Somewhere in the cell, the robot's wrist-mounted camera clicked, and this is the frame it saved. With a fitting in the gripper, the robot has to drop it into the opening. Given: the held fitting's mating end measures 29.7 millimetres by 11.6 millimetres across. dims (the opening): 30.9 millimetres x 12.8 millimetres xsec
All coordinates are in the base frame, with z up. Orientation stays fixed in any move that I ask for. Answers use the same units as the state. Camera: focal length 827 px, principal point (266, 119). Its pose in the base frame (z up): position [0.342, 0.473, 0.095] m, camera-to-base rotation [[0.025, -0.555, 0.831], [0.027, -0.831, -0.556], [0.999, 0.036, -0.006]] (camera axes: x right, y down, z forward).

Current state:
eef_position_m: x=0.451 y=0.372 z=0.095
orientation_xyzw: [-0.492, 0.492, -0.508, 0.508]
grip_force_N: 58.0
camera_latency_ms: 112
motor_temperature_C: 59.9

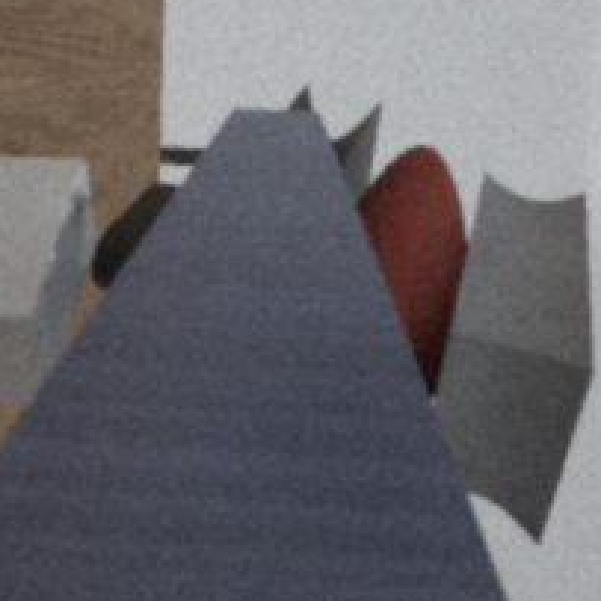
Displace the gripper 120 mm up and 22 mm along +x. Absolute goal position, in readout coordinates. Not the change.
x=0.473 y=0.372 z=0.215

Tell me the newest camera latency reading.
112 ms
